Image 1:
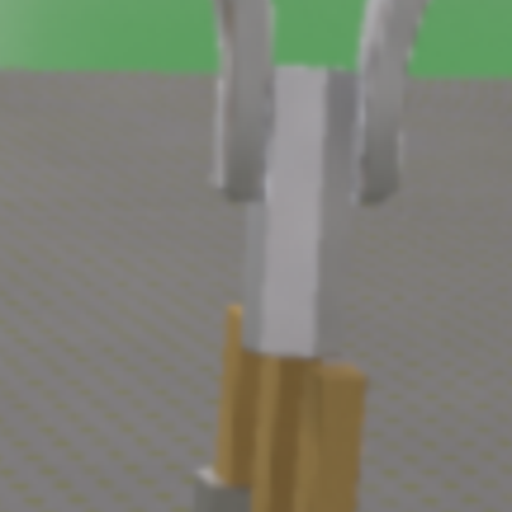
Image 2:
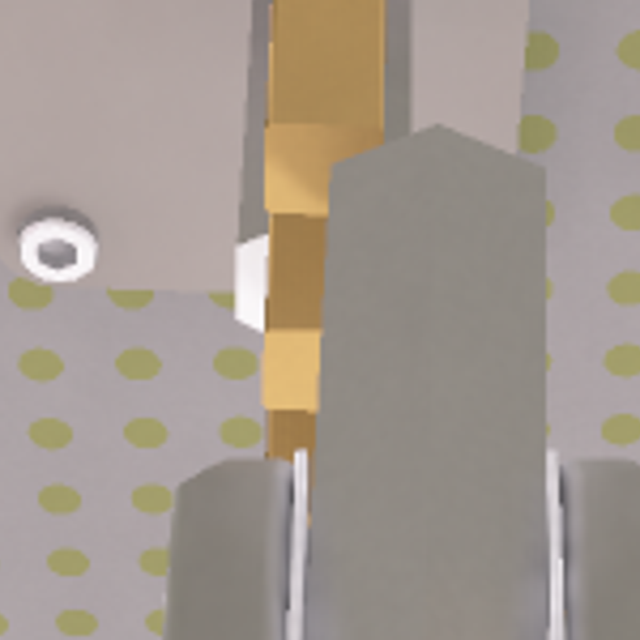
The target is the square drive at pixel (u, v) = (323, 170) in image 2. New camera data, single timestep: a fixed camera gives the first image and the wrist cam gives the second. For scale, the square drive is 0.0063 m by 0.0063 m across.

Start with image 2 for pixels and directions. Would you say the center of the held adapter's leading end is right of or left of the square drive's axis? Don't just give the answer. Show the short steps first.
Leading end at (438, 203), square drive at (323, 170)
Gap along the axis ≈ 2.4 mm
Pushed straight on, it lands at (438, 174)
Its miss has a component of 114.6 px right
Scale that way ≈ 18.51 px/mm
Offset = 114.6 / 18.51 = 6.2 mm
=> Right
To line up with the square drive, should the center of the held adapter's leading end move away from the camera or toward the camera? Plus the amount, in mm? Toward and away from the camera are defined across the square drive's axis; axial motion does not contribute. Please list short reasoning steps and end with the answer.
Image 2: leading end at (438, 203), square drive at (323, 170)
Image 1: leading end at (292, 351), square drive at (336, 370)
Let g be the gap along the axis, d the offset away from image 2's camera, and s the offset to the right in image 2
s ≈ 6.2 mm
In image 2 it looks 1.5 mm out along the axis: 0.65 g + 0.76 d - 0.02 s = 1.5
In image 1 it looks 1.7 mm out along the axis: 0.97 g + 0.23 d - 0.1 s = 1.7
Solving: g = 2.4 mm, d = 0.1 mm
=> 0.1 mm toward
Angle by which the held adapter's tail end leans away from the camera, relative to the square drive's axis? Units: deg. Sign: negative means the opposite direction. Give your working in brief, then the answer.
If it were straight, the held adapter would be seen about 41° from end-on
It's seen about 48° from end-on
Its tail end leans 48 - 41 = 7° away from the camera, so its leading end points toward the camera
=> 7
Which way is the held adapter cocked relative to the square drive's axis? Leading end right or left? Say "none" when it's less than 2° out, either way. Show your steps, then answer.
Leading end at (438, 203)
20 mm back along its center line: (429, 505)
If it were straight, that would be at (439, 471)
The difference has a component of 8.2 px left
At about 20.22 px/mm, that's 8.2 / 20.22 = 0.4 mm
Its tail end leans asin(0.4 / 20) = 1° that way, so its leading end points right
=> none
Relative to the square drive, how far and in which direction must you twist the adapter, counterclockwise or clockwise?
Twist it 2° clockwise.
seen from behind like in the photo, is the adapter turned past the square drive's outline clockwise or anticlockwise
anticlockwise
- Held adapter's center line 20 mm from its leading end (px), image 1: (299, 194)
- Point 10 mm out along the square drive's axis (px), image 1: (342, 293)
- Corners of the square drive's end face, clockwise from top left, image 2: (265, 122), (384, 126), (380, 216), (264, 213)
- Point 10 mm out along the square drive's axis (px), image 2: (319, 296)
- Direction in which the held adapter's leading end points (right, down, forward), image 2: [0.02, -0.81, 0.59]
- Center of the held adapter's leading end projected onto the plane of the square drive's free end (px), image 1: (290, 370)
